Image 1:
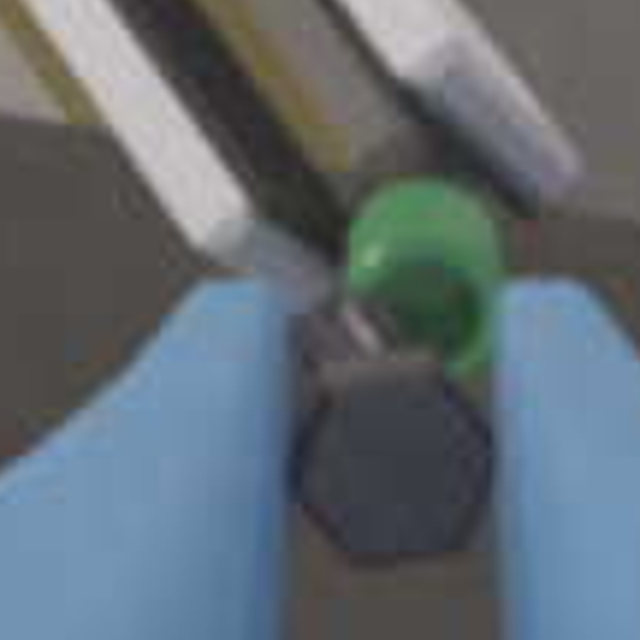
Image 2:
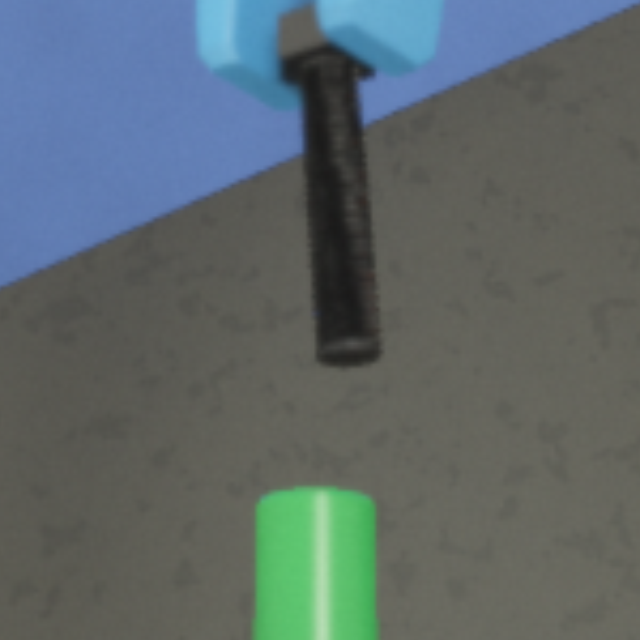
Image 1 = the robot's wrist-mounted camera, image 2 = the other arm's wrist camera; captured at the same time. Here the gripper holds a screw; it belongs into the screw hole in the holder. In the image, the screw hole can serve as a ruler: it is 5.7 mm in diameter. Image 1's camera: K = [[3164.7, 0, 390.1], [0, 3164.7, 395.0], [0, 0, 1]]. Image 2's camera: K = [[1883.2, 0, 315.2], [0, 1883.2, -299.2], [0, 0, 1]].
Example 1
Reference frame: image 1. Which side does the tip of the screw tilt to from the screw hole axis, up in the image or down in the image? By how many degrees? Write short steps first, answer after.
Tip at (349,335)
20 mm back along its center line: (382,430)
If it were straight, that would be at (343,432)
The difference has a component of 1.5 px up in the image
At about 23.33 px/mm, that's 1.5 / 23.33 = 0.1 mm
Its back end leans asin(0.1 / 20) = 0° that way
Answer: 0 degrees

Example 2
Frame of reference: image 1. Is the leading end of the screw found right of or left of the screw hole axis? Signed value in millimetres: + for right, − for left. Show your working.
Tip at (349,335), screw hole at (426,313)
Gap along the axis ≈ 9.1 mm
Pushed straight in, it lands at (352,299)
Its miss has a component of 74.2 px left
Scale that way ≈ 19.73 px/mm
Offset = 74.2 / 19.73 = 3.8 mm
Answer: -3.8

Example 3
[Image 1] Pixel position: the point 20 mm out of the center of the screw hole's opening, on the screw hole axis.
(431,400)

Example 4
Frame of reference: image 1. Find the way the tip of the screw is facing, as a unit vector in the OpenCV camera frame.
[-0.08, -0.22, 0.97]

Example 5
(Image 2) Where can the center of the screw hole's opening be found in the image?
(315,500)

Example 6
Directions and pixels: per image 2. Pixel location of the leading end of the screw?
(349,357)

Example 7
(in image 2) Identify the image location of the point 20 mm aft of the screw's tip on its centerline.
(330,102)

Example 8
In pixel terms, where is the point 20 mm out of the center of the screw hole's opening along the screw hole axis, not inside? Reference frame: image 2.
(315,223)

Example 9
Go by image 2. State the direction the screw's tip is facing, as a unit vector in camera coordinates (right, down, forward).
[0.06, 0.80, -0.60]

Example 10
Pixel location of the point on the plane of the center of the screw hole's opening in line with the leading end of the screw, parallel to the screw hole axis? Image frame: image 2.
(350,491)
